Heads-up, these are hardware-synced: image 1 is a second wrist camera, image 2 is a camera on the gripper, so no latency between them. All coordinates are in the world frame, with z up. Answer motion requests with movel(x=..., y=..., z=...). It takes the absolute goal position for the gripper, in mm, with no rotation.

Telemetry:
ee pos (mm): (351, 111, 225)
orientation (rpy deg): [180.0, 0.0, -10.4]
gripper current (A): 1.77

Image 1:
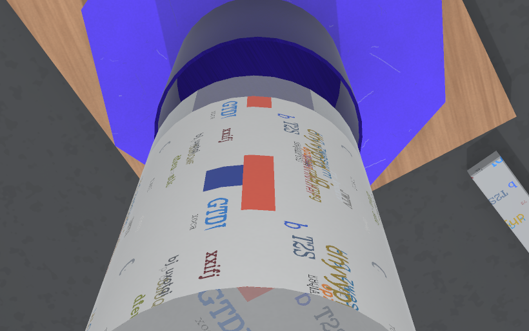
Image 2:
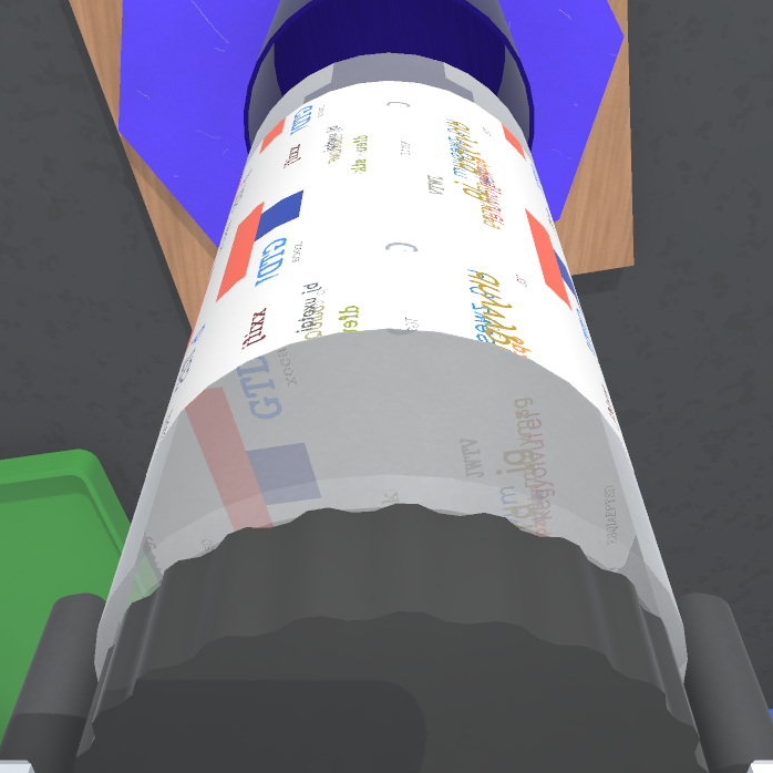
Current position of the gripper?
(351, 111, 225)
